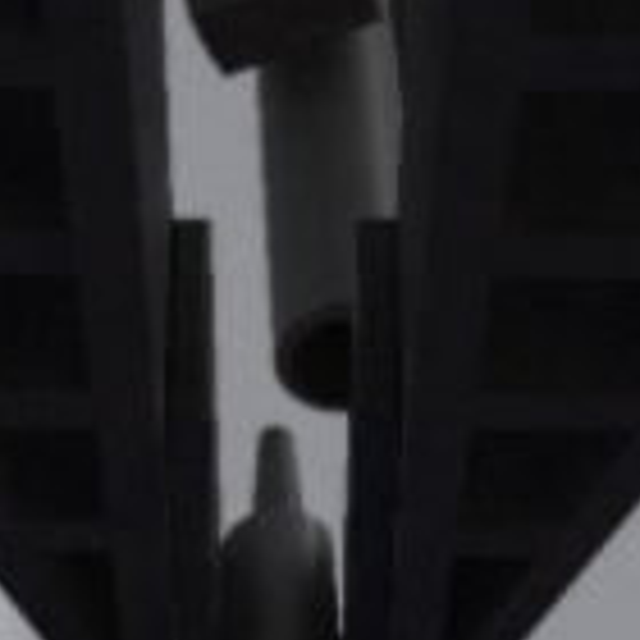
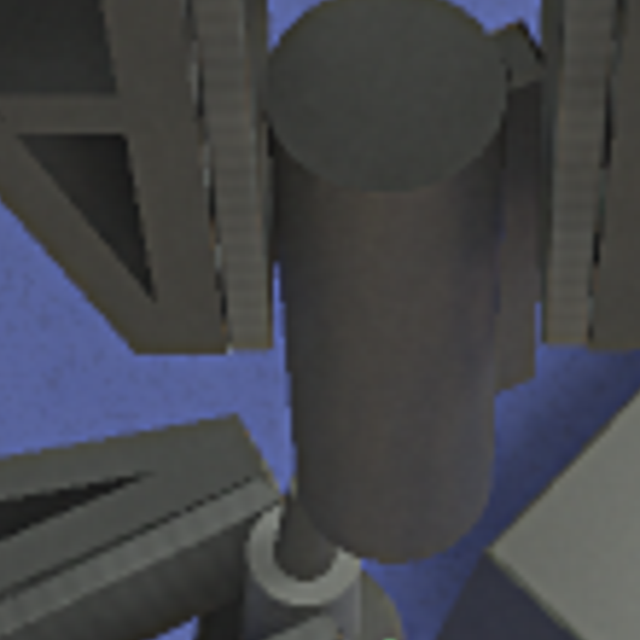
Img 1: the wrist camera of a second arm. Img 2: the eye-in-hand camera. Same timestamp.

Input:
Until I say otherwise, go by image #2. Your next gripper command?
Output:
Tilt the gripped item's back end 3° right, pivoting on its leading end. Move the gripped item 5.1 mm left and 3.9 mm farther from the camera. Then push it straight on.
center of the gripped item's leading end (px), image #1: (352, 362)
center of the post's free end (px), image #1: (275, 437)
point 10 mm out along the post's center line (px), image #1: (272, 343)
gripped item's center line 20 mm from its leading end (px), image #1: (336, 184)
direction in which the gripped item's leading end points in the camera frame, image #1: [0.03, 0.74, -0.67]
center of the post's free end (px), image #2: (309, 482)
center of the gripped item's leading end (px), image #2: (393, 474)
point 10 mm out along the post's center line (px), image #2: (313, 412)
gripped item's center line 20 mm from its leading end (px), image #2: (390, 316)
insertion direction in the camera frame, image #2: [-0.05, 0.53, 0.84]
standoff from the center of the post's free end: 10.8 mm
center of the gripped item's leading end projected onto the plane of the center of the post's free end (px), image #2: (385, 547)
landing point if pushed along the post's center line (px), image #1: (358, 464)
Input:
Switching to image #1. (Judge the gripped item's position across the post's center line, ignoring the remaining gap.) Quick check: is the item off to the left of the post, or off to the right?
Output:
It's off to the right.
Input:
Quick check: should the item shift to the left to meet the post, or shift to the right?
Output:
It should shift to the left.
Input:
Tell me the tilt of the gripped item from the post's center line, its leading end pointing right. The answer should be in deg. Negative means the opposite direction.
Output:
1
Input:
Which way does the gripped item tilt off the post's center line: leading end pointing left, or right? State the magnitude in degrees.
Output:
1° right
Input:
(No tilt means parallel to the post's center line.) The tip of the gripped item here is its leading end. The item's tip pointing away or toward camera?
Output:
away
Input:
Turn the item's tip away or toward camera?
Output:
toward
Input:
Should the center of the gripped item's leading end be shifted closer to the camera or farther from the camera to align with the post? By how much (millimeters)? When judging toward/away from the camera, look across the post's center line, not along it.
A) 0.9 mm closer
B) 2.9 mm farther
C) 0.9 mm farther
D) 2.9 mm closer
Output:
D
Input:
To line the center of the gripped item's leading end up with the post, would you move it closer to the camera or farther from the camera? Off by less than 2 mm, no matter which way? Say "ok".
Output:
closer
